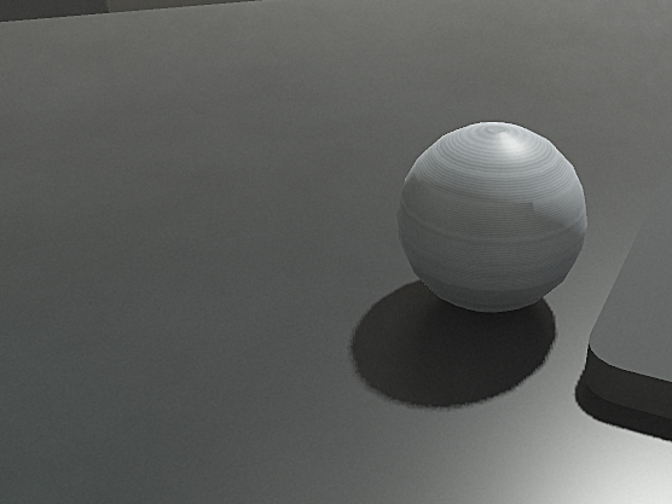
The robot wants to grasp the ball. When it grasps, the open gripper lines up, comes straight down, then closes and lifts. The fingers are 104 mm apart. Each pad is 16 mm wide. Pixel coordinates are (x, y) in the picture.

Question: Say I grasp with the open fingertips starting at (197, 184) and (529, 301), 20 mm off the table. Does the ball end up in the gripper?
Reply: No.
